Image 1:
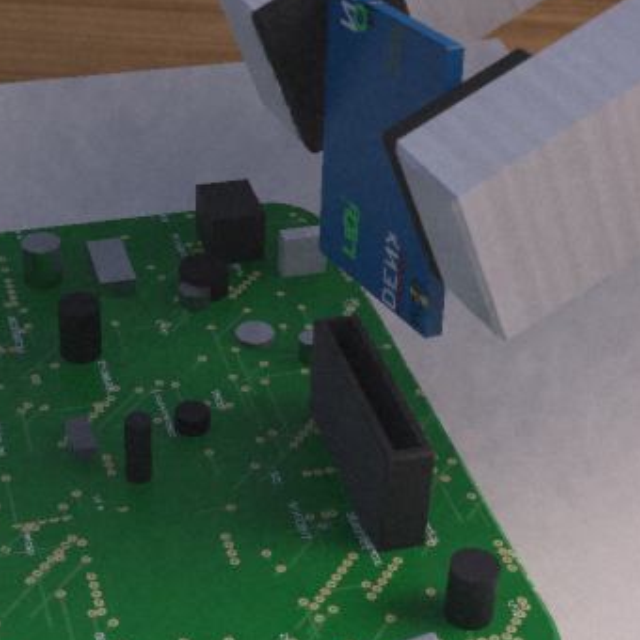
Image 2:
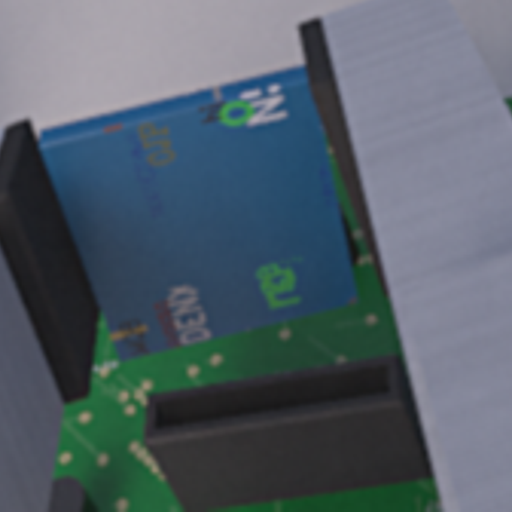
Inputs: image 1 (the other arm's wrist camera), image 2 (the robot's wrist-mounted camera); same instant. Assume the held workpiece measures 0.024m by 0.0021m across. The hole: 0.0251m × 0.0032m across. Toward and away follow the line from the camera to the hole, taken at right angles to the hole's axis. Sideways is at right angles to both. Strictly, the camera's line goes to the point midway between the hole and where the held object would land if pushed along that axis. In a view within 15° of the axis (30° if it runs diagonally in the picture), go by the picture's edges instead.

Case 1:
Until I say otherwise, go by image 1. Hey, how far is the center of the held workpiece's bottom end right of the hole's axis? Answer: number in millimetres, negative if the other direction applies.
0
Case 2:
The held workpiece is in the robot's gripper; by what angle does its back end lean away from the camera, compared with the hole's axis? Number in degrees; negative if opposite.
8
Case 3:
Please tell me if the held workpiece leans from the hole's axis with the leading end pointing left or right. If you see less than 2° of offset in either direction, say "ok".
ok
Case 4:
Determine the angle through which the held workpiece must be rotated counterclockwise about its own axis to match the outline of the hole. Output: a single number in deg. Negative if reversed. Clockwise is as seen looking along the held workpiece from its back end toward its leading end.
-11
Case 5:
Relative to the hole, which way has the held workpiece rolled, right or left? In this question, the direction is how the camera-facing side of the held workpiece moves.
right
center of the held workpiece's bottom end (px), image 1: (377,292)
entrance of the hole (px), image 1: (372,381)
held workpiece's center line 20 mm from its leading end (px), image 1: (387,123)
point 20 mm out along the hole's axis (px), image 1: (384,234)
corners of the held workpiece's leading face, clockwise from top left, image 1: (318,252), (334,249), (441,336), (424,339)
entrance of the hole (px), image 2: (269,397)
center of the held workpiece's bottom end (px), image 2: (238,324)
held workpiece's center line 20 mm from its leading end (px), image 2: (200,193)
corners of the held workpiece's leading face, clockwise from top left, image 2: (118,344), (353,285), (358,303), (120,363)
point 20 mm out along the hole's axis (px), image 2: (209,277)
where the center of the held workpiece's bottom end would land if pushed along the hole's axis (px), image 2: (273,395)
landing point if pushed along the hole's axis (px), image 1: (369,379)
